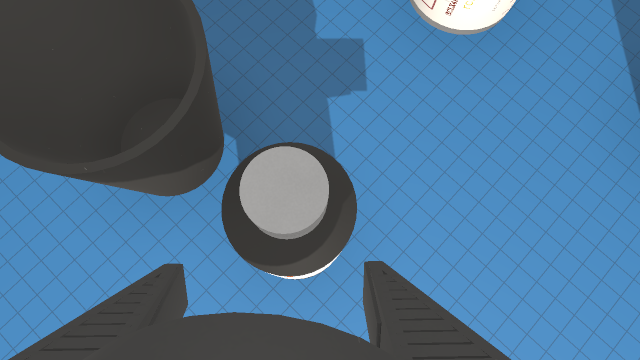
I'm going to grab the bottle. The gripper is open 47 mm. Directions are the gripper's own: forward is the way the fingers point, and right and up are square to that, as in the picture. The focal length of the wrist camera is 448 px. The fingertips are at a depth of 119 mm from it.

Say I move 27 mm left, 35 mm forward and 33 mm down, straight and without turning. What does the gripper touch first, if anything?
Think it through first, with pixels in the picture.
Path of the gripper's tip: [274, 282] to [211, 305]
Height above the table: 118 mm to 70 mm
Nothing is in the way.
Answer: Nothing

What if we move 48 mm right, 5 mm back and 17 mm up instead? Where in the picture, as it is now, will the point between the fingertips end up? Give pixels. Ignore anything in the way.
[466, 230]

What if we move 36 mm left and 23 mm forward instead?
[162, 242]
